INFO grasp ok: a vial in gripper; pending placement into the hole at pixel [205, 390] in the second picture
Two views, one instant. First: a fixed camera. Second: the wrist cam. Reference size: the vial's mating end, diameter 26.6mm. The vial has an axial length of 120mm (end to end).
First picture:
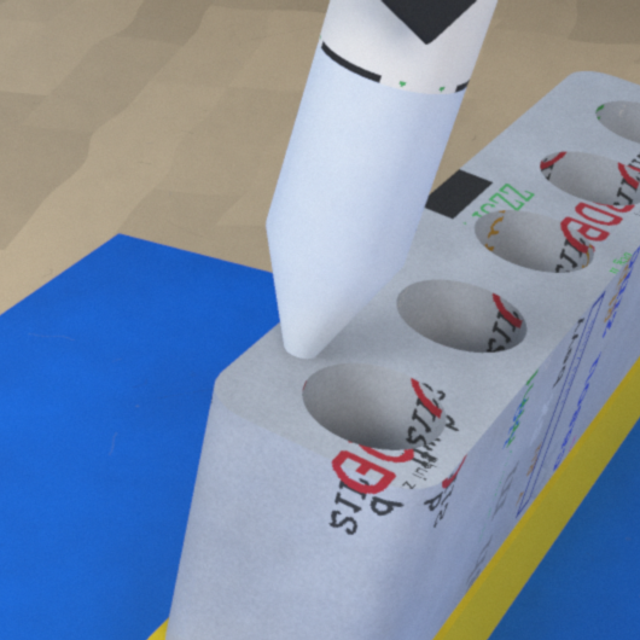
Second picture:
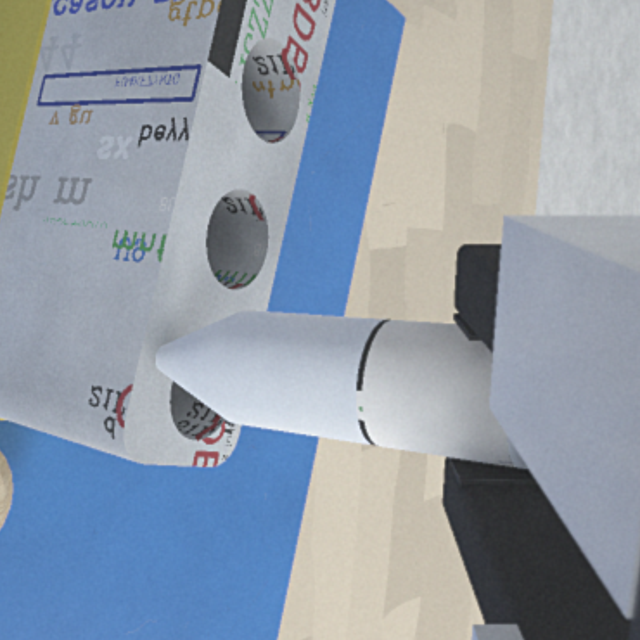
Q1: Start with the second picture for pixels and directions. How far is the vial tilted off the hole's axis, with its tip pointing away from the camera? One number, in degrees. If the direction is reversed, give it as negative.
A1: -3

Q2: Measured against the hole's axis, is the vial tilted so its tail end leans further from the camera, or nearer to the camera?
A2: Further

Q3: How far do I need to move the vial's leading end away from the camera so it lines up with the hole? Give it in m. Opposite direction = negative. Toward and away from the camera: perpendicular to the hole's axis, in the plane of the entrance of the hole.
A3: 0.0191

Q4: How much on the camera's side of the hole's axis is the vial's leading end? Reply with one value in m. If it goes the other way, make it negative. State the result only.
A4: 0.0191
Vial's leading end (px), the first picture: (300, 349)
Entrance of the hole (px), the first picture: (374, 405)
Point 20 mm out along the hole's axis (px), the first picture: (398, 314)
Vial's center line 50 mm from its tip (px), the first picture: (377, 110)
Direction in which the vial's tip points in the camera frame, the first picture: [-0.22, 0.80, 0.56]
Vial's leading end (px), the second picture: (164, 358)
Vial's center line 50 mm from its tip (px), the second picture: (343, 378)
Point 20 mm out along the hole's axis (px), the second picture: (264, 405)
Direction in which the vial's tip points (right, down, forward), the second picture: [-0.87, -0.09, 0.48]
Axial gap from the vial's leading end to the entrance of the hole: 0.0005 m
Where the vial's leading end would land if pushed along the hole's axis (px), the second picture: (162, 358)
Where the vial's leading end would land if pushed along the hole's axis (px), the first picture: (300, 351)

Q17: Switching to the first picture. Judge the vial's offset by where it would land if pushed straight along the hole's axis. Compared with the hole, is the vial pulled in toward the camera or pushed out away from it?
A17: Pushed out

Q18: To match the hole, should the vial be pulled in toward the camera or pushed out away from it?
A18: Pulled in
